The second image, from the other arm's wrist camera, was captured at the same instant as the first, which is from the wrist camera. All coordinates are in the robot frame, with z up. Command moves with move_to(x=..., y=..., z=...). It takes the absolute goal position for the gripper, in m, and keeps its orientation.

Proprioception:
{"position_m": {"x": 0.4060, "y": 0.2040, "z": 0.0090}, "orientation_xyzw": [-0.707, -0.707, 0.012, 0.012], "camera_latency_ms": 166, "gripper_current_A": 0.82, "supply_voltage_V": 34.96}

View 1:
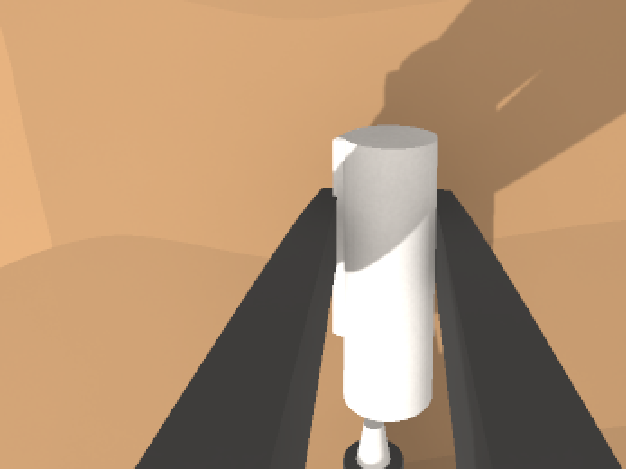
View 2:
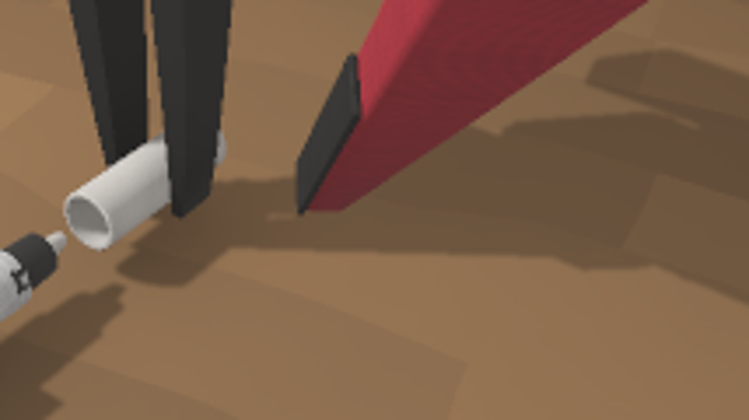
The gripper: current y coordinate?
0.2040
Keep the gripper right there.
move_to(x=0.4060, y=0.2040, z=0.0090)
